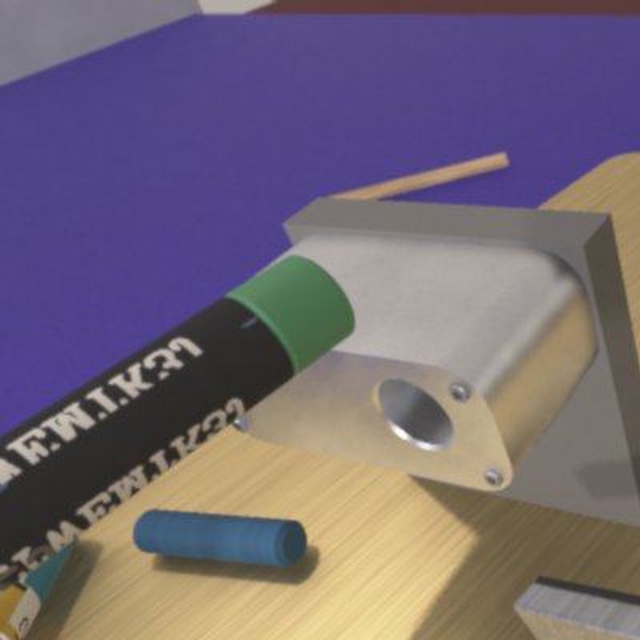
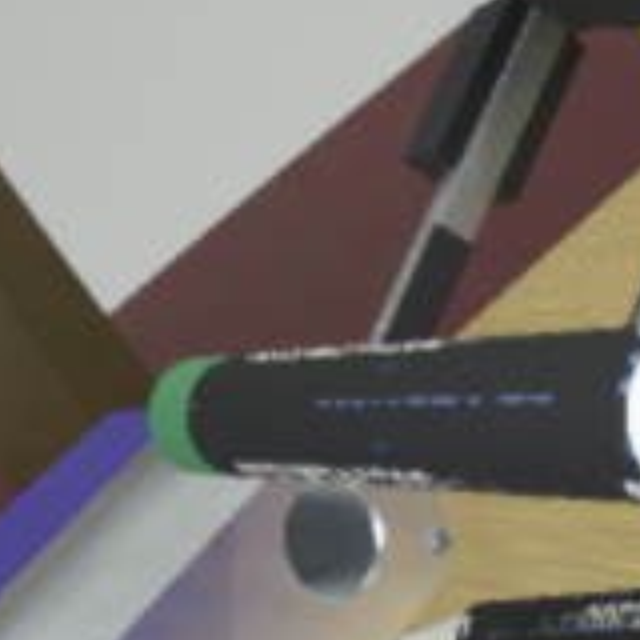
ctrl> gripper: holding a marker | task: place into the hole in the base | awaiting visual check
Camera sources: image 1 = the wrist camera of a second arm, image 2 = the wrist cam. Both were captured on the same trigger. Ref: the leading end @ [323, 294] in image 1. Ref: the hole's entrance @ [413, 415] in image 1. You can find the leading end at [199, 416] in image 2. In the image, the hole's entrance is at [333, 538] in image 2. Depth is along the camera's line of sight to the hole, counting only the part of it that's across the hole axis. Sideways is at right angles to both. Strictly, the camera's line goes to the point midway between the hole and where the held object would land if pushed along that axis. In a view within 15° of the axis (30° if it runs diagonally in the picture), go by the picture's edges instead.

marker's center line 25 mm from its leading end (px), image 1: [206, 374]
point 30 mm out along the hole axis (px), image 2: [454, 522]
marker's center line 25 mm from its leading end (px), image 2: [271, 416]
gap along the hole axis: 1.6 mm
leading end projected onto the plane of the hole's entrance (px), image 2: [194, 417]
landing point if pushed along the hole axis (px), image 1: [329, 289]

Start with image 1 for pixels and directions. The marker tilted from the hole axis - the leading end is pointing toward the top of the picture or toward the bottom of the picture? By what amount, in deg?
down, 6.2°

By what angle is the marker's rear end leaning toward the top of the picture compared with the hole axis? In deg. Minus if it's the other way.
6.2

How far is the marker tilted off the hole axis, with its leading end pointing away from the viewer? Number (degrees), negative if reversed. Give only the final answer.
-9.1

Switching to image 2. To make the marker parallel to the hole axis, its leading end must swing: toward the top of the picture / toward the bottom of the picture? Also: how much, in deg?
down, 6.2°
